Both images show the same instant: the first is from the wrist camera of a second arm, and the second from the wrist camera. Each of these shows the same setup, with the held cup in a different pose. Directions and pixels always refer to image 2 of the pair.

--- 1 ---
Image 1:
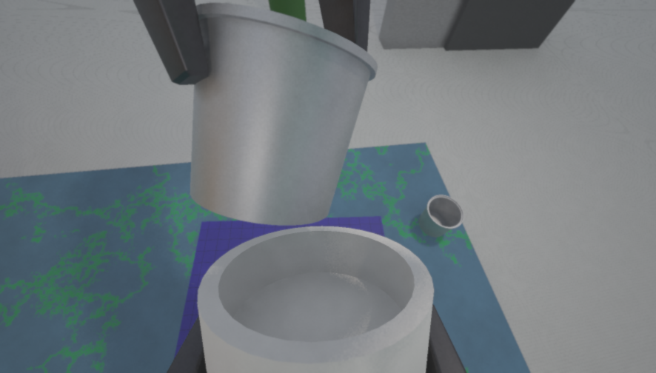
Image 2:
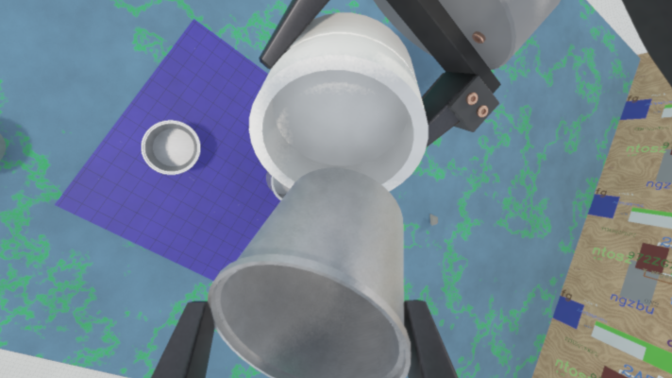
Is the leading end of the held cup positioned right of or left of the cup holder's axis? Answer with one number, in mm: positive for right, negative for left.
4.4
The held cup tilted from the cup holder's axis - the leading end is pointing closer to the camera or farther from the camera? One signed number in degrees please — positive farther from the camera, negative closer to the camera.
8
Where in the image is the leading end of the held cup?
(341, 219)
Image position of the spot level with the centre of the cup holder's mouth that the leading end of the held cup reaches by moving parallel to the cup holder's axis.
(344, 185)
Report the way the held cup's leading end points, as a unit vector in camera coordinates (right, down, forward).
[0.27, -0.48, 0.83]

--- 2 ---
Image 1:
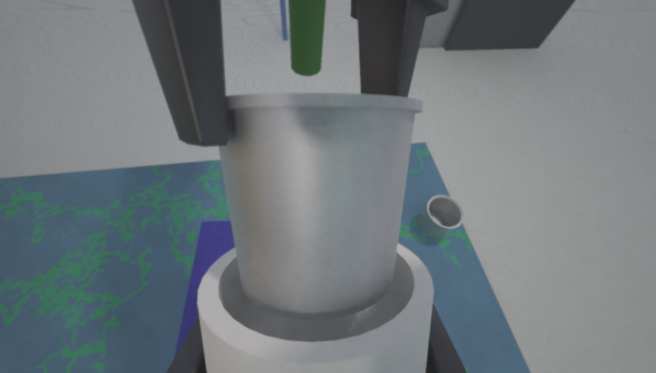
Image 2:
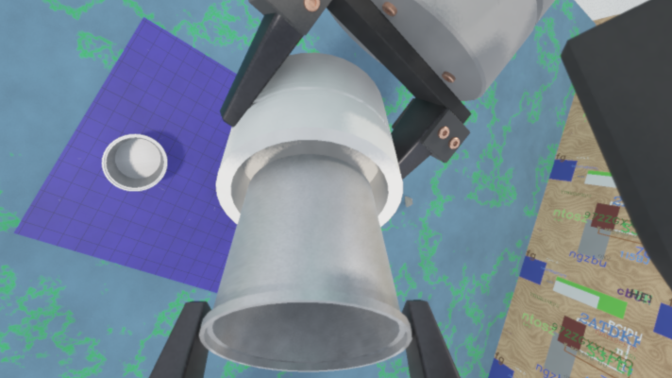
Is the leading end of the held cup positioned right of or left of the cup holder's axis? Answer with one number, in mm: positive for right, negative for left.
0.0
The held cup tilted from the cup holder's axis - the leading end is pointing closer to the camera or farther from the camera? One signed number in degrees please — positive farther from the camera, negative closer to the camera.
0
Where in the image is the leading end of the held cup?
(309, 198)
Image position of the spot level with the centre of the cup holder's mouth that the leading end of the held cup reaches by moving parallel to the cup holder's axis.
(309, 198)
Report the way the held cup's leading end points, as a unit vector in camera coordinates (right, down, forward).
[0.00, -0.69, 0.72]

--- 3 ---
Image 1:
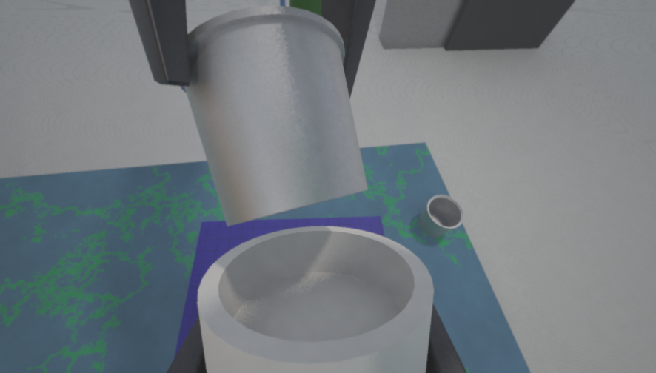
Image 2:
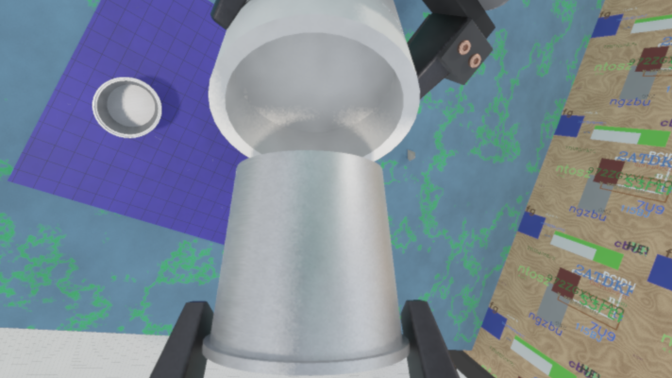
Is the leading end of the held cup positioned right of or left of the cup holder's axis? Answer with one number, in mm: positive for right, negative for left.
-1.1
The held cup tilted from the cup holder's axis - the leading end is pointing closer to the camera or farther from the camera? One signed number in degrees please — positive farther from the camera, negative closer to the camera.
-22
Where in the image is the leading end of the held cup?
(309, 173)
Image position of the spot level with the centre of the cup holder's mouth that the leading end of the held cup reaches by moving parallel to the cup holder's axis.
(310, 135)
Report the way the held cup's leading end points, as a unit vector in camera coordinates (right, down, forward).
[0.01, -0.95, 0.31]

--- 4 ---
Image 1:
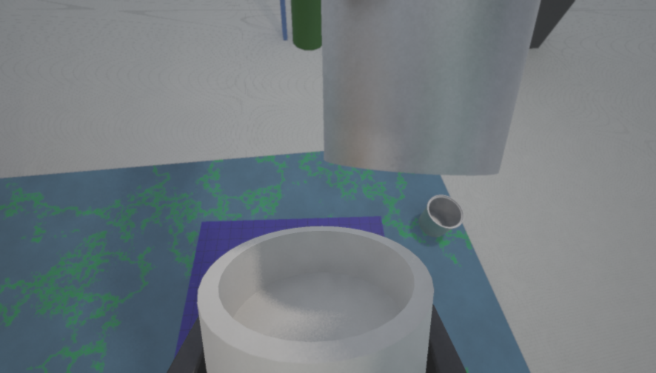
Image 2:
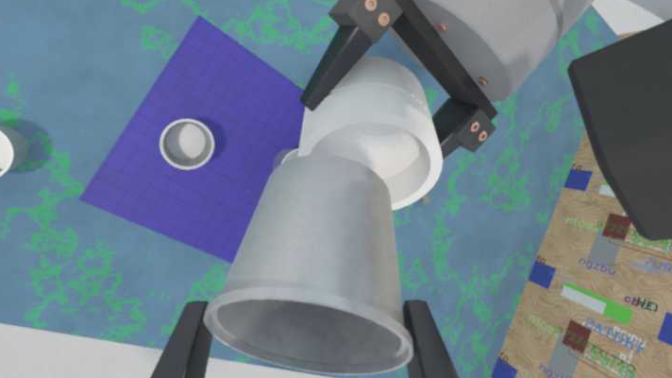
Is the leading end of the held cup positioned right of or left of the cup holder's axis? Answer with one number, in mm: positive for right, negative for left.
-15.2
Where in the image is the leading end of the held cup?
(327, 199)
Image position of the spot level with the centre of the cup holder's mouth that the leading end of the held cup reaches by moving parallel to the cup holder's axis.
(331, 141)
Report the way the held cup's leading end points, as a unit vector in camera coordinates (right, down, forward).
[0.14, -0.69, 0.71]
